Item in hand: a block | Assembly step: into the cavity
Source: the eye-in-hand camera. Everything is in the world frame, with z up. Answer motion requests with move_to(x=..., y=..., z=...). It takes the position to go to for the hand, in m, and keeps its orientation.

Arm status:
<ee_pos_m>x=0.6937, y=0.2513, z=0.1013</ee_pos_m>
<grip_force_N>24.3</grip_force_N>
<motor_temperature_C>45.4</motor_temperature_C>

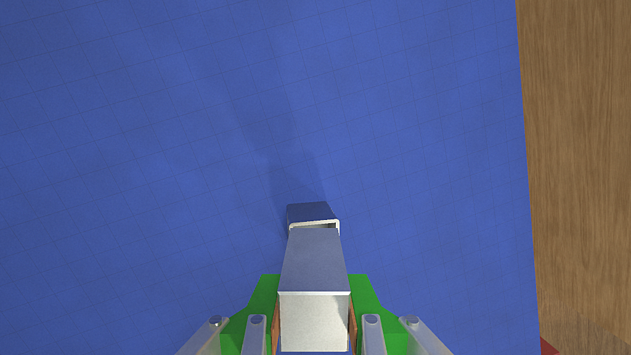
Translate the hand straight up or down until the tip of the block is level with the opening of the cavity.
move_to(x=0.6937, y=0.2513, z=0.0791)
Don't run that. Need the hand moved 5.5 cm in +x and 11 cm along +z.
move_to(x=0.7487, y=0.2513, z=0.2113)
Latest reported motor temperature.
45.4 C
